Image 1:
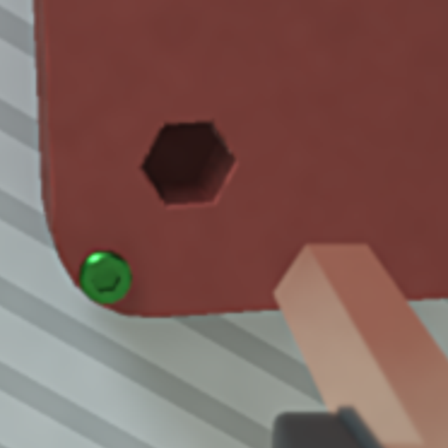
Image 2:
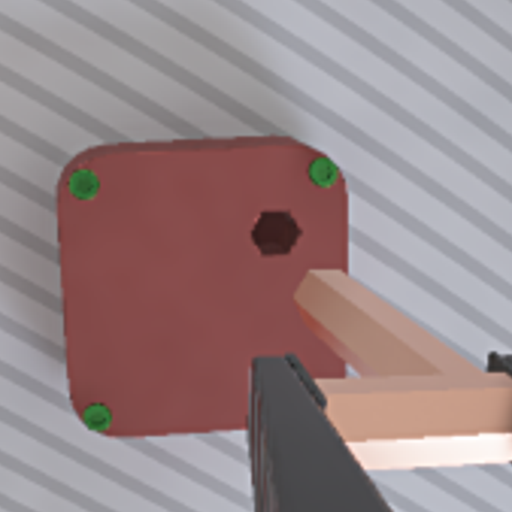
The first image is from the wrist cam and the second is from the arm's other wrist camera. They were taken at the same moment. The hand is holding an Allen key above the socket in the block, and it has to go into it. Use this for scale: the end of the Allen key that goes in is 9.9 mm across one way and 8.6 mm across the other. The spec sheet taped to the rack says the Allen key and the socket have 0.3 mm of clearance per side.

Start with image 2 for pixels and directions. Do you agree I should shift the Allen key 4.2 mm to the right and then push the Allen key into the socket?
Not yet. Tilt the Allen key's rear end 4° to the left, pivoting on its tip. Twist it 4° anticlockwise, as seen from its rear end. Then make that move, and guide it straight in.
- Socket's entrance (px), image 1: [189, 164]
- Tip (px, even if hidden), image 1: [331, 291]
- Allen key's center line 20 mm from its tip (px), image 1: [372, 362]
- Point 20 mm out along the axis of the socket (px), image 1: [219, 203]
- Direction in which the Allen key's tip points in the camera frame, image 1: [0.08, -0.32, 0.94]
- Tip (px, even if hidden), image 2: [321, 296]
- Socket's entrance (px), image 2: [275, 233]
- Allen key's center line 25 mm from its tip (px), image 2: [380, 344]
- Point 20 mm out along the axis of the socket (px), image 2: [299, 254]
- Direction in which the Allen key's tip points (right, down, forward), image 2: [-0.06, -0.30, 0.95]
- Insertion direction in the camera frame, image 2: [0.01, -0.30, 0.95]
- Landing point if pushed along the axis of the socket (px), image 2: [255, 230]
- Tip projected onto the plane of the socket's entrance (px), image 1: [227, 168]
